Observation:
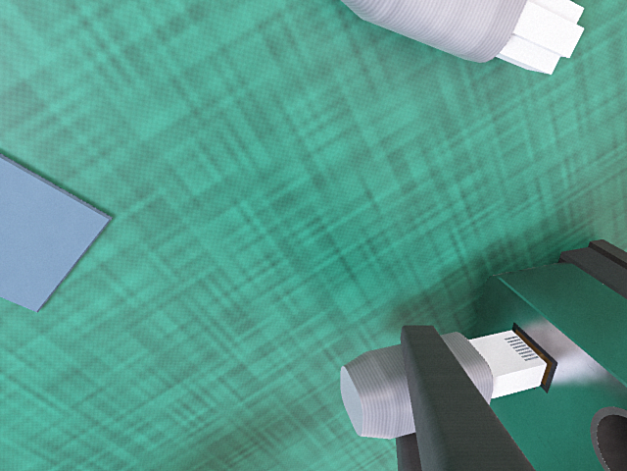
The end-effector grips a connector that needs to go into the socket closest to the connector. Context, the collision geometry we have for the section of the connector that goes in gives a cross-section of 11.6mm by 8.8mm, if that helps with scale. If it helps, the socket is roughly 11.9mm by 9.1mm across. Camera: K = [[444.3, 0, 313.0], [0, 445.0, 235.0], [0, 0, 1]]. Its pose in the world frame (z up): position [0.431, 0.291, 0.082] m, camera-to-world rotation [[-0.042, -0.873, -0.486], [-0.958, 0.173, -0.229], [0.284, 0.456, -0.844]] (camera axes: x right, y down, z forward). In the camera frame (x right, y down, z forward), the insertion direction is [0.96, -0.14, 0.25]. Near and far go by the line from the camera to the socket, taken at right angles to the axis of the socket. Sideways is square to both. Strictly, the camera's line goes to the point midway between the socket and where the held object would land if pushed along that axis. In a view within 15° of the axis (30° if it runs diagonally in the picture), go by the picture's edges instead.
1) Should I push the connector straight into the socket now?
Yes. It's lined up and straight, so guide it straight in.

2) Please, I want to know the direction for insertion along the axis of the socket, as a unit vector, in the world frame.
[-0.04, -1.00, 0.00]

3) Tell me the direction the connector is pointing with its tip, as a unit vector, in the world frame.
[-0.04, -1.00, 0.00]
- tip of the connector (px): (526, 356)
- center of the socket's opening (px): (530, 356)
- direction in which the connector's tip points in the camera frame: [0.96, -0.14, 0.25]
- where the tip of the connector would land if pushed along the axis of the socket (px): (530, 355)
